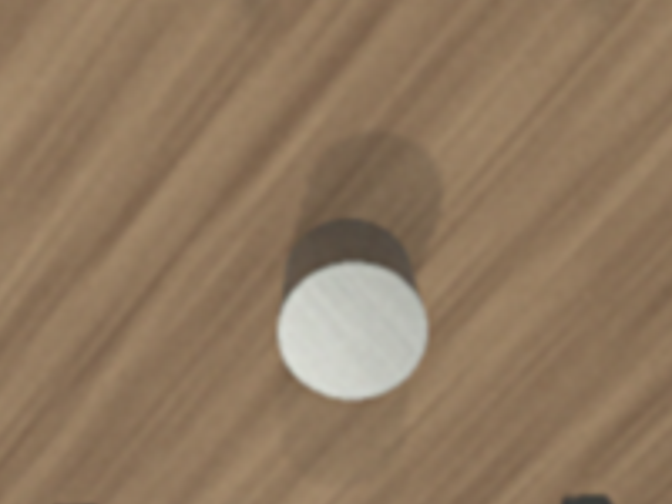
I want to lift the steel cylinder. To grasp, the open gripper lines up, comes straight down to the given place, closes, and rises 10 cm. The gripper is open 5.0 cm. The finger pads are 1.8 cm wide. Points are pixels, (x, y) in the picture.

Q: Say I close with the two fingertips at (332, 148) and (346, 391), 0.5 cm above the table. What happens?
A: It's held firmly, and lifts cleanly.
